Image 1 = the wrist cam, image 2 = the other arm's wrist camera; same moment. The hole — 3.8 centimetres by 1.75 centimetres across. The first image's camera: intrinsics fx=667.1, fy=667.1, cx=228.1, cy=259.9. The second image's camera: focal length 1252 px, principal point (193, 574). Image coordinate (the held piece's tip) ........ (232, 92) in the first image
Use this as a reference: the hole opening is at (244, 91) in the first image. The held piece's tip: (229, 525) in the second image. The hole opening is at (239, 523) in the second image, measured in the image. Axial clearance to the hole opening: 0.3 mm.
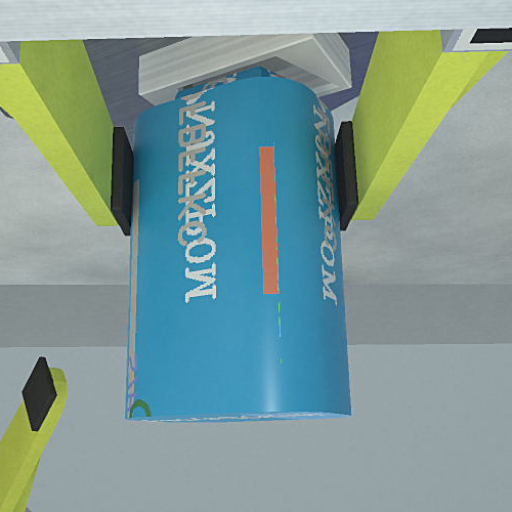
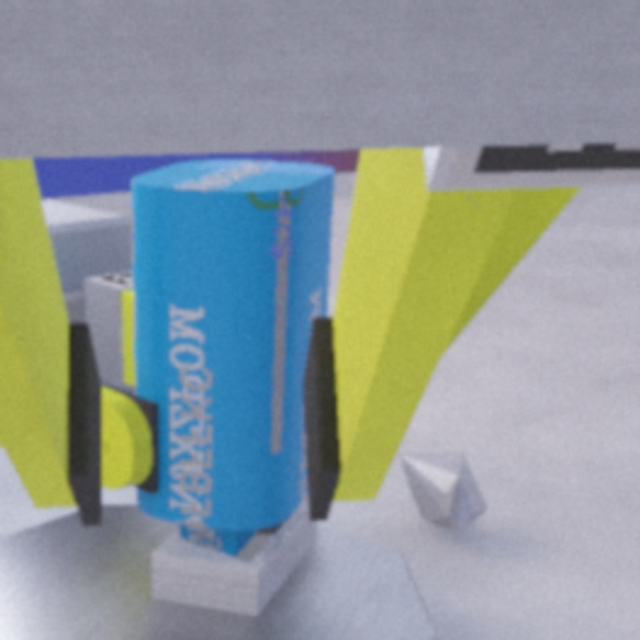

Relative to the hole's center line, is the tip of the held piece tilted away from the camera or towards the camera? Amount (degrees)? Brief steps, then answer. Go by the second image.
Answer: If it were straight, the held piece would be seen about 68° from end-on
It's seen about 67° from end-on
Its back end leans 68 - 67 = 1° towards the camera, so its tip points away from the camera
Answer: away, 1°
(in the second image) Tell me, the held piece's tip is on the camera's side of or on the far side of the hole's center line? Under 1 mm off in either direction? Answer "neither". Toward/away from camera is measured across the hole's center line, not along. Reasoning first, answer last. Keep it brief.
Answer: The second image: tip at (229, 525), hole at (239, 523)
The first image: tip at (232, 92), hole at (244, 91)
Let g be the gap along the axis, d the offset away from the second image's camera, and s the offset to the right in the second image
s ≈ -2.3 mm
In the second image it looks -0.5 mm out along the axis: 0.93 g + 0.38 d = -0.5
In the first image it looks 0.1 mm out along the axis: 0.86 g - 0.37 d + 0.35 s = 0.1
Solving: g = 0.2 mm, d = -1.9 mm
Answer: camera's side
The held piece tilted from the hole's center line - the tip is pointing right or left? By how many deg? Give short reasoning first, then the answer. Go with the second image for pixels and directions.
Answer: Tip at (229, 525)
50 mm back along its center line: (233, 305)
If it were straight, that would be at (234, 304)
The difference has a component of 0.6 px left
At about 4.79 px/mm, that's 0.6 / 4.79 = 0.1 mm
Its back end leans asin(0.1 / 50) = 0° that way
Answer: 0°
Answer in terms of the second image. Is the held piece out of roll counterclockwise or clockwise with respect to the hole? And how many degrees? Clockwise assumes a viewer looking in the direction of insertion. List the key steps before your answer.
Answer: Across its tip, its midline runs from (199, 520) to (259, 530)
Matched to the hole, that would run from (199, 520) to (259, 530)
So it's rolled about 0°
Answer: 0°
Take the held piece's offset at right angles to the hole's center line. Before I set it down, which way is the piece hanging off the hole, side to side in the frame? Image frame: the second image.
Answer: Left
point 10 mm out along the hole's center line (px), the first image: (245, 129)
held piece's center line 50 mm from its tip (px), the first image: (235, 295)
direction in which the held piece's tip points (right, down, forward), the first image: [-0.01, -0.96, 0.27]
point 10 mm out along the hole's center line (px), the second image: (240, 482)
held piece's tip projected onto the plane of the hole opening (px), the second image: (229, 526)
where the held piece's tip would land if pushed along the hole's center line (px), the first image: (232, 91)
